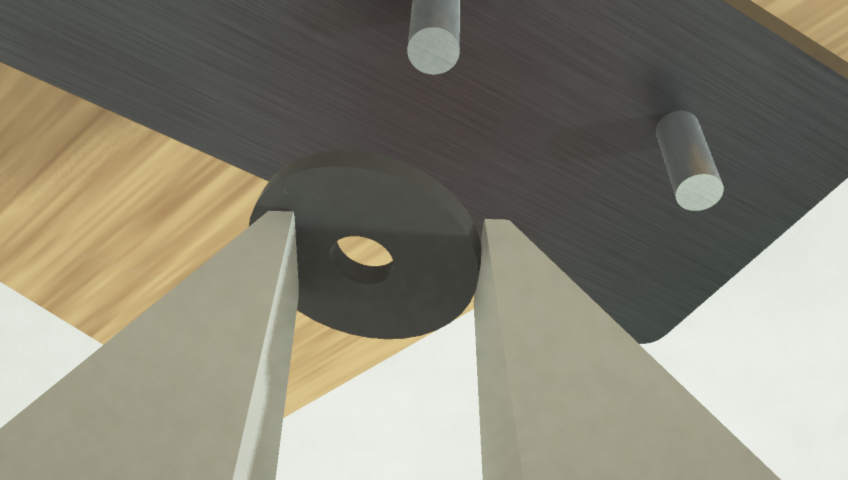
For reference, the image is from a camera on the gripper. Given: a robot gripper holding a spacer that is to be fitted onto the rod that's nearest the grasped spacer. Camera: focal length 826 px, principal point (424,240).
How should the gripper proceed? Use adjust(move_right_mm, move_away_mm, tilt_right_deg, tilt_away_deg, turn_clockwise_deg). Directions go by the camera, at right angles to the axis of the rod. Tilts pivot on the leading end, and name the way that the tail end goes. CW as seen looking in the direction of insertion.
adjust(7.9, -14.3, 9, -2, 0)
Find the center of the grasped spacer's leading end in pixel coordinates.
(367,242)
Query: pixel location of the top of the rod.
(433,51)
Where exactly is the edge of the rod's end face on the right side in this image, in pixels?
(459,54)
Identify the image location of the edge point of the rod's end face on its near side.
(436,27)
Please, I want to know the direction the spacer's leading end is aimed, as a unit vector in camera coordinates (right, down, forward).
[0.19, -0.67, 0.72]
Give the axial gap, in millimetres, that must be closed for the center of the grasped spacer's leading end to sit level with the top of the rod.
37.4 mm
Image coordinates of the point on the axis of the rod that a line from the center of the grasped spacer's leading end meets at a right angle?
(426,175)
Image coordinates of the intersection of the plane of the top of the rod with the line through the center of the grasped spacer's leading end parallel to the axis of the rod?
(384,113)
